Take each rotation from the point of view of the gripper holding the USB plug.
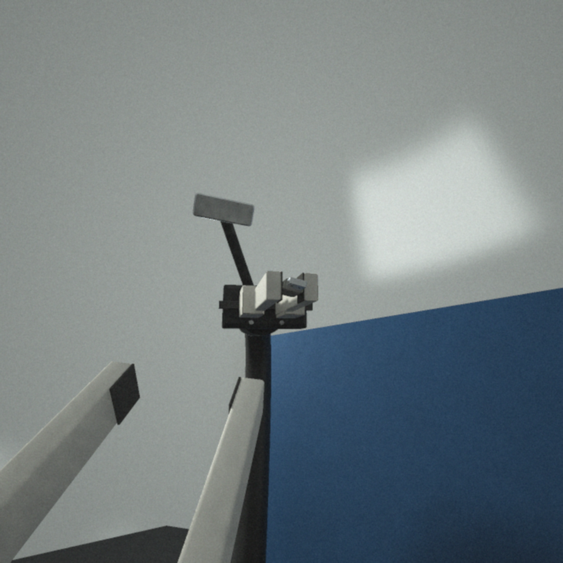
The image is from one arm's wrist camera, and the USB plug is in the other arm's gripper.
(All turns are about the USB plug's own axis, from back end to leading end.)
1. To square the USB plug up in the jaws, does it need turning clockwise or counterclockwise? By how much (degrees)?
13° clockwise
